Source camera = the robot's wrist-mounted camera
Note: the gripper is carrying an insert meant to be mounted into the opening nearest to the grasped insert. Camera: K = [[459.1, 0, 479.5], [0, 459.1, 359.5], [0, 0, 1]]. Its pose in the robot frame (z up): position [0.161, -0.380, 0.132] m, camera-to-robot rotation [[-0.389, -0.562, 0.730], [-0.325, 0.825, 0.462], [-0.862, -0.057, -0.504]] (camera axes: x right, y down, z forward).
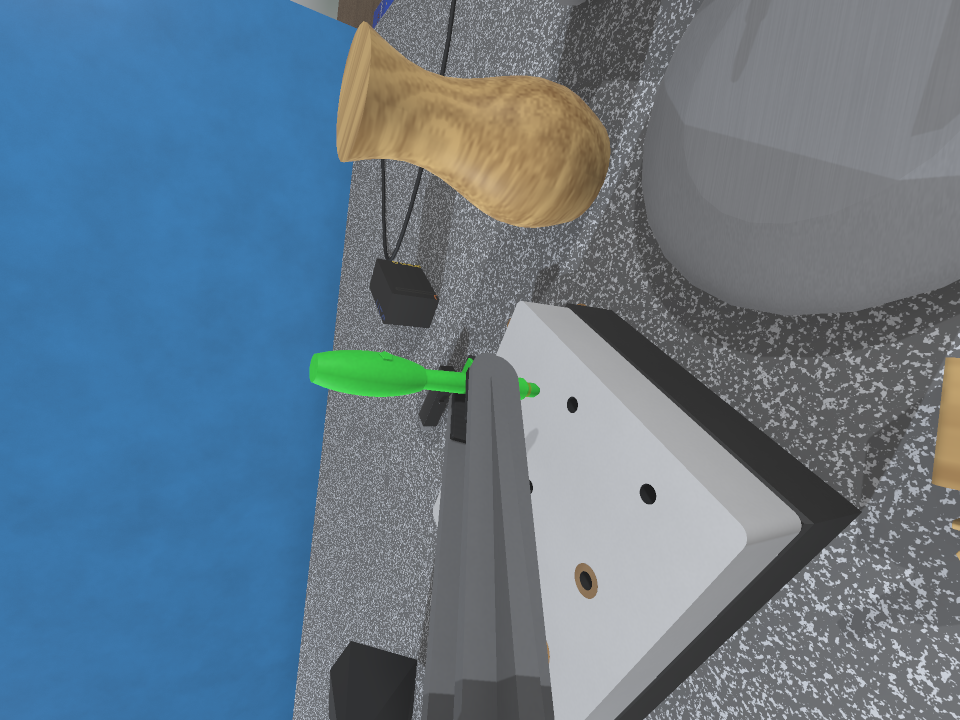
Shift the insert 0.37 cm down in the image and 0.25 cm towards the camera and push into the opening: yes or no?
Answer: No. Tilt the insert's rear end 3° down in the image and 5° away from the camera, pivoting on its tip. Then make that move, and push it straight in.
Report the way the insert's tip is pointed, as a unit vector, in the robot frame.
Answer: [0.04, 0.09, -0.99]
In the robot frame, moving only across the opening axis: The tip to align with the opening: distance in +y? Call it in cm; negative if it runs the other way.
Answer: 0.14
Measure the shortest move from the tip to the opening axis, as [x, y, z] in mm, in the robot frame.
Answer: [-4.3, 1.4, 0.0]
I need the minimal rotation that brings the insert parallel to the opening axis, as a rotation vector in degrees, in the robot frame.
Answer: [-5, 2, 0]
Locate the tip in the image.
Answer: (537, 390)
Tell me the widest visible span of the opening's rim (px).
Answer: 16
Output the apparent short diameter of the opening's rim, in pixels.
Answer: 11
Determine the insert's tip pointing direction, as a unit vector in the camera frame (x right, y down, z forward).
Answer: [0.81, 0.11, 0.57]
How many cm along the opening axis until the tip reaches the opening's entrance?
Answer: 1.04 cm
